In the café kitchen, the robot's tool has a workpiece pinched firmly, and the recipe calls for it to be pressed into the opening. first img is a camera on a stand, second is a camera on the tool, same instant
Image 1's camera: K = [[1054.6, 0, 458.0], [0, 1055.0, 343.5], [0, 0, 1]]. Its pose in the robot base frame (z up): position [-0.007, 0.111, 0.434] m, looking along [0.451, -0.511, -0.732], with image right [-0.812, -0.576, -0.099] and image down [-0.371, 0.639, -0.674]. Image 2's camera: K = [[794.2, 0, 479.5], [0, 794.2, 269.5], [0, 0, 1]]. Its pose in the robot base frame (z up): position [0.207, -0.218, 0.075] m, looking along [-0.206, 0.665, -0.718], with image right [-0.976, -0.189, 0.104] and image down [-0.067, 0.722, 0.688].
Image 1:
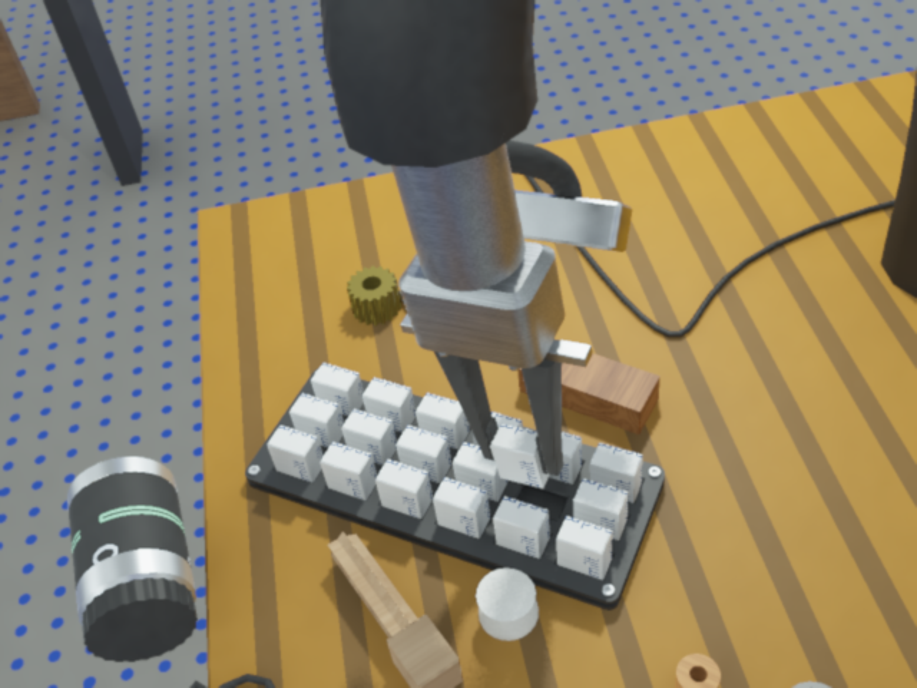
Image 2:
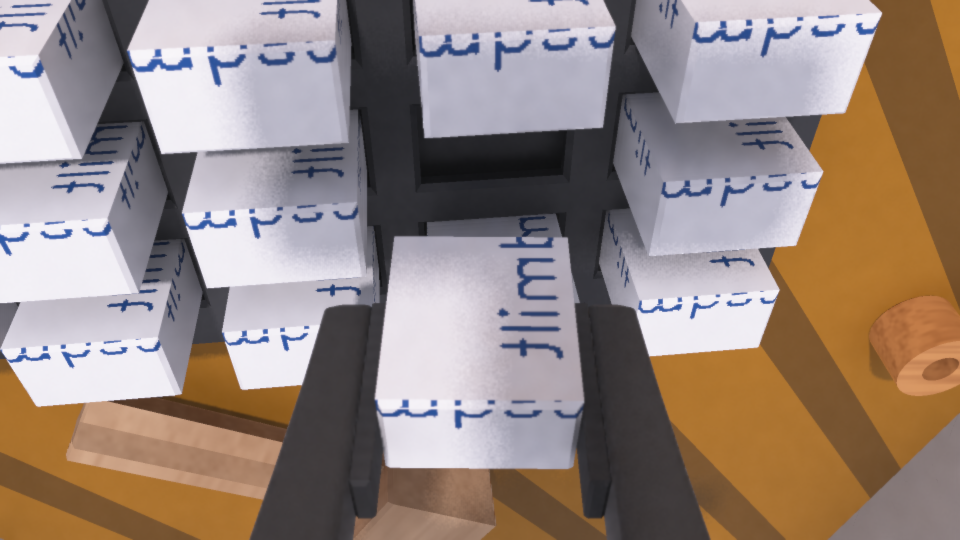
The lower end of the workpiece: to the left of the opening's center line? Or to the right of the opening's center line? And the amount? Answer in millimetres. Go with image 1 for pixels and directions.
Left, 5.6 mm
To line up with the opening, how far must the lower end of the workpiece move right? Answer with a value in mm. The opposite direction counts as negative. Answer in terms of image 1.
5.6
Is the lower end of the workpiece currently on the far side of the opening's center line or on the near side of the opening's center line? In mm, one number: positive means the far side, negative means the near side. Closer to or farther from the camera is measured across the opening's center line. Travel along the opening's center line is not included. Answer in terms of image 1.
-0.2
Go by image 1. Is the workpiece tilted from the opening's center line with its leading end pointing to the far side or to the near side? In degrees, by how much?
Near side, 1°
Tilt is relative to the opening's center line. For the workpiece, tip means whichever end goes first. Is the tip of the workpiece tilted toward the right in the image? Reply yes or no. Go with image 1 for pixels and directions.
yes
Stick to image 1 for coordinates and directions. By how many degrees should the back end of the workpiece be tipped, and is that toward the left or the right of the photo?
7°, toward the right.
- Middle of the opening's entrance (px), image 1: (540, 500)
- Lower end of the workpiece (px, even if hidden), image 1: (527, 472)
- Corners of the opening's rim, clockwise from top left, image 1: (523, 482), (567, 496), (557, 519), (512, 505)
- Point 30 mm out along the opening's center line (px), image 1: (537, 467)
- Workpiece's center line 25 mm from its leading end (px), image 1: (518, 442)
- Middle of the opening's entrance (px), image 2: (493, 145)
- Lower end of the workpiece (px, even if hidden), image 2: (480, 269)
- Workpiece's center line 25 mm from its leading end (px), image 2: (479, 416)
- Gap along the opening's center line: 26.7 mm
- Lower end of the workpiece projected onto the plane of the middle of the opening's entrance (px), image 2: (464, 160)
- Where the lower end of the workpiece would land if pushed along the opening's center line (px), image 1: (529, 502)
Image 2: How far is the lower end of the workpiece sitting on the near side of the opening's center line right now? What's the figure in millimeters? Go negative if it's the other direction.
-1.9
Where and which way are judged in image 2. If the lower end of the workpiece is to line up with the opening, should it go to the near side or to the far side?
Near side
